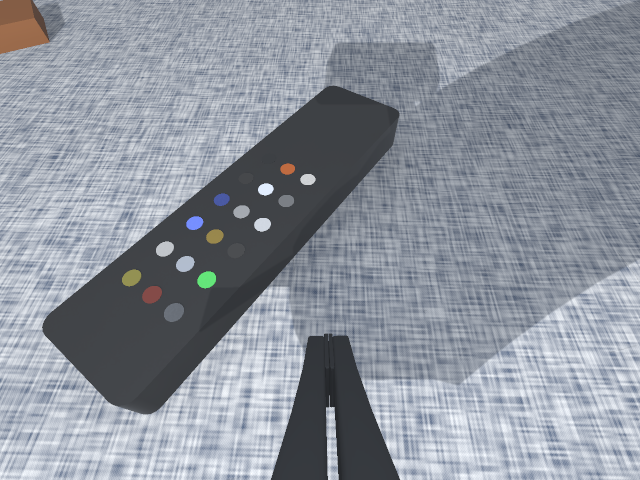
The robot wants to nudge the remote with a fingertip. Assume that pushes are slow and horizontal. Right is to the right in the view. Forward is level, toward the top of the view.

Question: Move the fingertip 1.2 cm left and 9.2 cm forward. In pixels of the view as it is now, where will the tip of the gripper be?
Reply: [302, 169]

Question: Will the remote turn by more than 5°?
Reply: Yes

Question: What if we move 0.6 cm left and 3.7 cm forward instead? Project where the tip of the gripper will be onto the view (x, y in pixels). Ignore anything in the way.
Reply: [312, 260]
